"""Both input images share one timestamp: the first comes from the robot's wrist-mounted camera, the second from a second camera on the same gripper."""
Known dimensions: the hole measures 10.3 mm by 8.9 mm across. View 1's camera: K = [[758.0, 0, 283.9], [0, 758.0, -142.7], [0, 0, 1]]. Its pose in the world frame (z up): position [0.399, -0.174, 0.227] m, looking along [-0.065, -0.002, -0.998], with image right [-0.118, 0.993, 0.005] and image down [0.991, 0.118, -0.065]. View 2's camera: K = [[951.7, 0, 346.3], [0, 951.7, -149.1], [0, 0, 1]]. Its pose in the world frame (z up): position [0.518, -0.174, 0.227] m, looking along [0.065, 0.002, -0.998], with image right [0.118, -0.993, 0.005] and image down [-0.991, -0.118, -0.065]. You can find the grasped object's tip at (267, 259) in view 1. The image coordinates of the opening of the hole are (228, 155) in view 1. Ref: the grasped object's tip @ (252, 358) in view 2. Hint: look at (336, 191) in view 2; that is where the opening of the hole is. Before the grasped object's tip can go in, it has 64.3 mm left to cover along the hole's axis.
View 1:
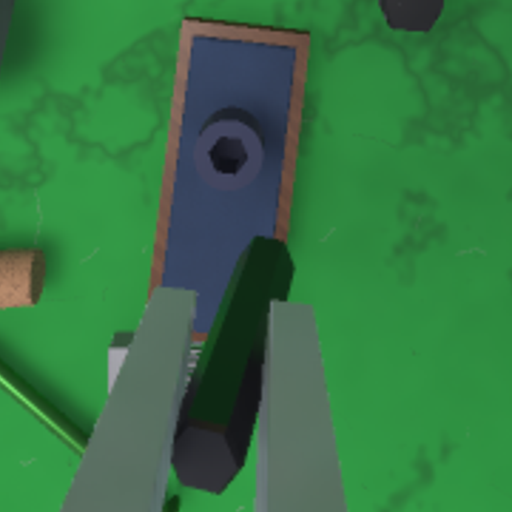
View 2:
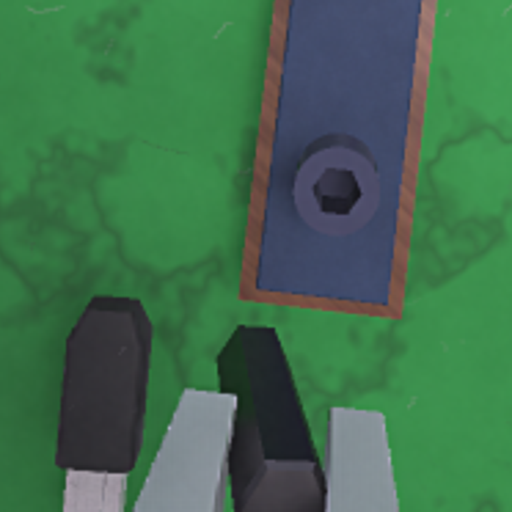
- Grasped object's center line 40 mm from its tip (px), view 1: (204, 454)
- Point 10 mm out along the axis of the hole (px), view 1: (225, 169)
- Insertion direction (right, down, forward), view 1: [-0.01, 0.06, 1.00]
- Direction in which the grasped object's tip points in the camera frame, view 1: [0.16, -0.04, 0.99]
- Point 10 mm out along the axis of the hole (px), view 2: (336, 206)
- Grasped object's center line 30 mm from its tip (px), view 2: (274, 460)
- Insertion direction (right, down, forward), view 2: [-0.01, 0.06, 1.00]
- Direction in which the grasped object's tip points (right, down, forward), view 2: [-0.17, 0.17, 0.97]
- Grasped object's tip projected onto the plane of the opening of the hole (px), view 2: (282, 208)
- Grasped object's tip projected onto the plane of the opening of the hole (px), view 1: (272, 141)
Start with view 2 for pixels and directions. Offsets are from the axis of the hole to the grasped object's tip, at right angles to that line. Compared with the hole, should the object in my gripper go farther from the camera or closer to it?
It should go closer to the camera.
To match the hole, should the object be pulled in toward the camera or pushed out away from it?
Pulled in
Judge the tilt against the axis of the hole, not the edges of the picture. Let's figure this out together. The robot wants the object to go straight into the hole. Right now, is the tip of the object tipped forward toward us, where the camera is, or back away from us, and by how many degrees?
Back away from us, 7 degrees.
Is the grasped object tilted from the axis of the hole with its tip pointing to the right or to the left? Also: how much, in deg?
Left, 9 degrees
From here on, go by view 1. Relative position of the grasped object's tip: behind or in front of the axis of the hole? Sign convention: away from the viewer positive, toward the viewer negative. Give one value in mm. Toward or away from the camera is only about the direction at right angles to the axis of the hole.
-5
